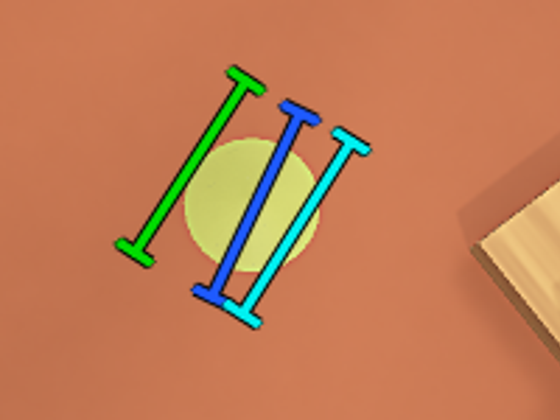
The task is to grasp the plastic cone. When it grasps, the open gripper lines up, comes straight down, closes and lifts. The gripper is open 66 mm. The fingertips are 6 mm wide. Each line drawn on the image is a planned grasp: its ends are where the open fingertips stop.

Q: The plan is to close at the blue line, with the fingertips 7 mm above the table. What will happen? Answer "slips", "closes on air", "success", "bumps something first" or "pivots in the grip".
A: slips
